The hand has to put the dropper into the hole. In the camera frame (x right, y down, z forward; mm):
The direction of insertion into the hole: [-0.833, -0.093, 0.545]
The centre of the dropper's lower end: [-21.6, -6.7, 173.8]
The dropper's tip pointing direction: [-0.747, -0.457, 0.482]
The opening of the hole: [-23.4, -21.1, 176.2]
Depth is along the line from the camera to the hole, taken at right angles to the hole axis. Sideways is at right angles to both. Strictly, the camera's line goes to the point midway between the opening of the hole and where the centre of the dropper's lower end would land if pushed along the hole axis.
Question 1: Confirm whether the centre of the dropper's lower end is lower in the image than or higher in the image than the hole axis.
lower
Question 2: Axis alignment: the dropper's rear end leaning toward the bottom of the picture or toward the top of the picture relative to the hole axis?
down
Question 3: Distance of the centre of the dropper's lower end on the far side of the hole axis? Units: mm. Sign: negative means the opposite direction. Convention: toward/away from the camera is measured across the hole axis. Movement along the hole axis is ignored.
-1.3
